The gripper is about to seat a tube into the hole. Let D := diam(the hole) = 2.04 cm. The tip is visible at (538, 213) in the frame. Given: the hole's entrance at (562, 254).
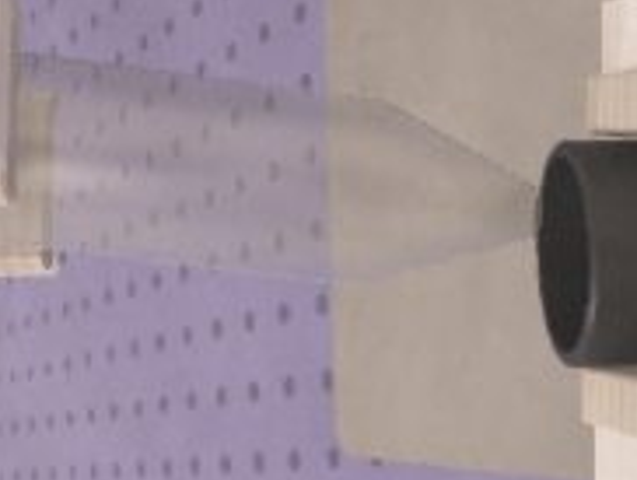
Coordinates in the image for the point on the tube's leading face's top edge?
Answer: (540, 190)
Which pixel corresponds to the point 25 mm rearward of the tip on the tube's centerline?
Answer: (299, 183)
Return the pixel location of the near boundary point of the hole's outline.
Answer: (588, 255)
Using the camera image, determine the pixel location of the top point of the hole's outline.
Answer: (558, 155)
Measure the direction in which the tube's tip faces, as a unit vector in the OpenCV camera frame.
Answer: [0.99, 0.12, 0.06]
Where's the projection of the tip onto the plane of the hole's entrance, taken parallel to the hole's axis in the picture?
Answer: (556, 212)
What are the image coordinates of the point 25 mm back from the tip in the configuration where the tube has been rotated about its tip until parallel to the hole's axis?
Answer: (298, 219)
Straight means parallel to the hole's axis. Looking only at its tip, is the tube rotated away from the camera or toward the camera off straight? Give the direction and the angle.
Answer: Toward the camera, 3.0°
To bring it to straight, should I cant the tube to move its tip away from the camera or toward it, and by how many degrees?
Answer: Tip away from the camera, 3.0°
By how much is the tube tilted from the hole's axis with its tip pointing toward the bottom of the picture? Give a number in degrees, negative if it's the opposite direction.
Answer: 8.7
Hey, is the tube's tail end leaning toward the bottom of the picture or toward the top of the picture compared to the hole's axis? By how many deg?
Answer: 8.7 degrees up
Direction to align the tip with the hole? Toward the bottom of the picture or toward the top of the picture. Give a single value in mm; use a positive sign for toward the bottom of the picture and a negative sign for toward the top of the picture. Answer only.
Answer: 4.3
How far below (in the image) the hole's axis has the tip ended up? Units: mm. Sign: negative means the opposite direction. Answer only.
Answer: -4.3
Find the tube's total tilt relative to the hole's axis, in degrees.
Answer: 9.2
